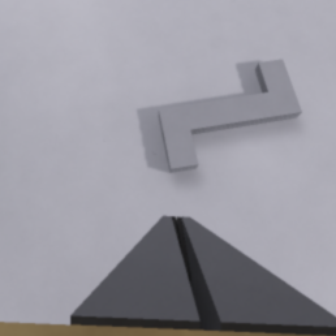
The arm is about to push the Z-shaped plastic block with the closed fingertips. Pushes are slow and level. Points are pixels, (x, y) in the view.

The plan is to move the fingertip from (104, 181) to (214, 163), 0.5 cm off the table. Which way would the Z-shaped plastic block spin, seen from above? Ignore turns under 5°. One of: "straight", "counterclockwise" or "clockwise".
counterclockwise
